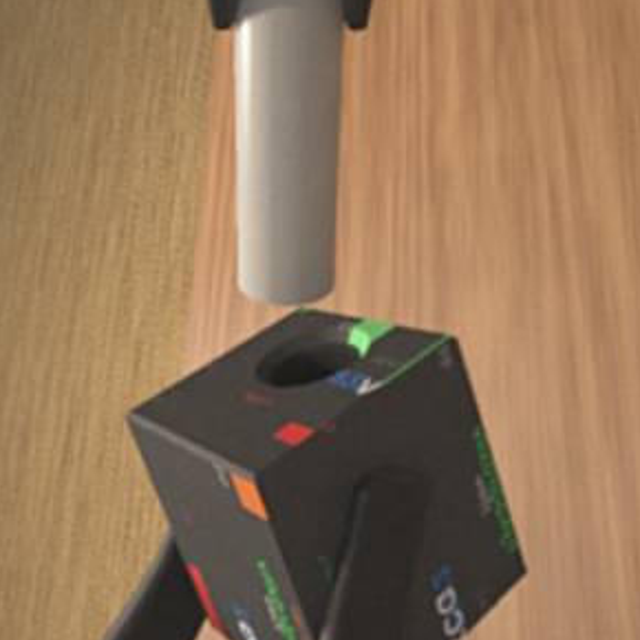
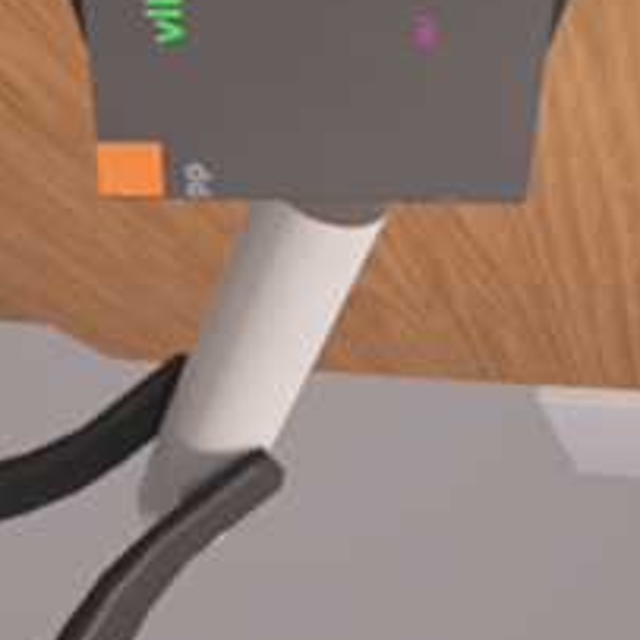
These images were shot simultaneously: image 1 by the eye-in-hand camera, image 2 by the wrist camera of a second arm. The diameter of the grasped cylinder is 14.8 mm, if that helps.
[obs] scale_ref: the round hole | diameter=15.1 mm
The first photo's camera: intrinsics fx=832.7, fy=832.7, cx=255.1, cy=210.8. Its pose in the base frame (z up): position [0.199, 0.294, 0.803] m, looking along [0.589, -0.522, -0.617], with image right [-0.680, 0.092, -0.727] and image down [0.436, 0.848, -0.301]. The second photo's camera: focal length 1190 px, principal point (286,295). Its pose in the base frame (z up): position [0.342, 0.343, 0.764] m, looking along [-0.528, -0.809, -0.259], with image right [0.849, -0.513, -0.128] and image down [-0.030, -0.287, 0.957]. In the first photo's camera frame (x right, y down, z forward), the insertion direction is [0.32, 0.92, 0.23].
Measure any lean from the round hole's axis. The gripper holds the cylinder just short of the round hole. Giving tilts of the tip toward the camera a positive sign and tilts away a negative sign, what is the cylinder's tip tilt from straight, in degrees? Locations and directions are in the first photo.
-11°

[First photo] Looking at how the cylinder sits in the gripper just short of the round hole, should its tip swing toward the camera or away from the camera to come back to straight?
Its tip should swing 11° toward the camera.

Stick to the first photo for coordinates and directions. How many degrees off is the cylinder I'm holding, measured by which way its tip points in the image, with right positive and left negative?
-17°

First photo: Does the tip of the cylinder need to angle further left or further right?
Further right

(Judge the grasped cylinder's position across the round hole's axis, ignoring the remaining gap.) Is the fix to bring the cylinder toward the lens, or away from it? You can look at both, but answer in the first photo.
Toward the lens, 2.3 mm.

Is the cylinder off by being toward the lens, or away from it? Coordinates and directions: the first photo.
Away from the lens, 2.3 mm.

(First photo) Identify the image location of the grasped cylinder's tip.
(286,282)

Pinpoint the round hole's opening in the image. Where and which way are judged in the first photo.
(311,355)

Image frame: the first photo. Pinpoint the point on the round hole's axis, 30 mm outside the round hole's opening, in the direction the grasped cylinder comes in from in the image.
(248,175)

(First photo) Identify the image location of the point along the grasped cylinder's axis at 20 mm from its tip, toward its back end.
(288,159)

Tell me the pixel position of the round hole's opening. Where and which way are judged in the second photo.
(313,88)

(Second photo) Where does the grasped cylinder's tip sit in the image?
(328,182)

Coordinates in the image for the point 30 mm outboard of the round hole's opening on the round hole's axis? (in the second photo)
(309,321)

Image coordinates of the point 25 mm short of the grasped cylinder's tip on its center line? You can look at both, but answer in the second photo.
(262,331)

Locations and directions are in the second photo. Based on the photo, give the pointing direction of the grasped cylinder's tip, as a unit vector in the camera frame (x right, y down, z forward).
[0.31, -0.68, -0.66]

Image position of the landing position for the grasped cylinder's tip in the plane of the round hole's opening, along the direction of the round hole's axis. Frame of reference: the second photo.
(330,84)

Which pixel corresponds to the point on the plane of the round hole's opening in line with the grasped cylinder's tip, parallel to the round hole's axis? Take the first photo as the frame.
(310,350)
